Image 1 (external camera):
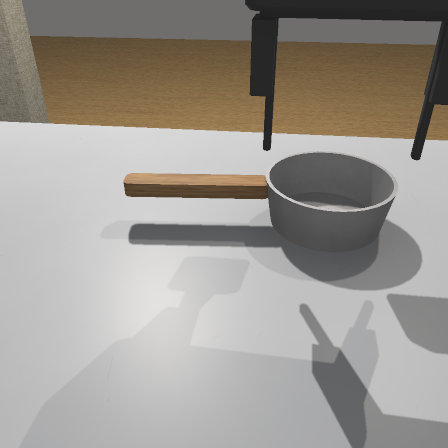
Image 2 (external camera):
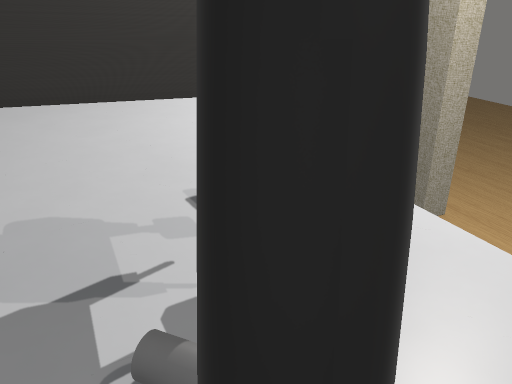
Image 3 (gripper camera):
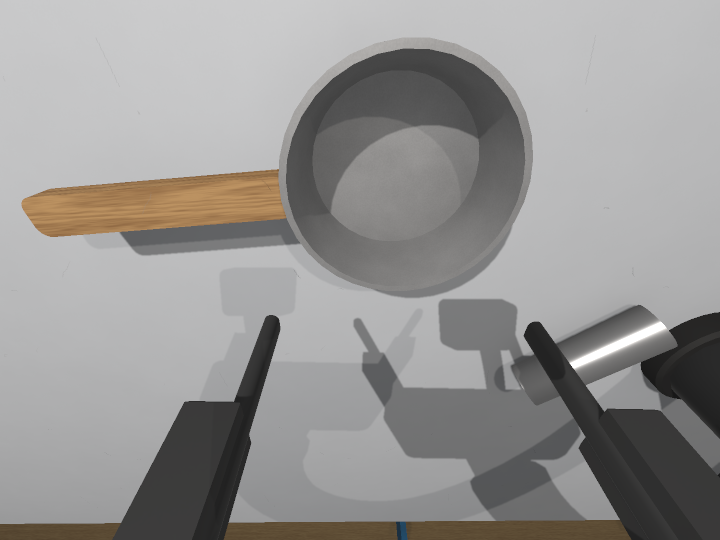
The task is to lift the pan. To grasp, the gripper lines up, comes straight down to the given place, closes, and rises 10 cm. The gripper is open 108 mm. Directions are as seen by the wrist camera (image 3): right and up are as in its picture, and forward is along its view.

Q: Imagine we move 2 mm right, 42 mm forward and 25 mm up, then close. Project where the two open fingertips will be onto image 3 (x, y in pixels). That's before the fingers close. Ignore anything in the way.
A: [301, 266] and [490, 271]

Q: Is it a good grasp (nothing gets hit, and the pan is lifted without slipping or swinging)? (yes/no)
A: no
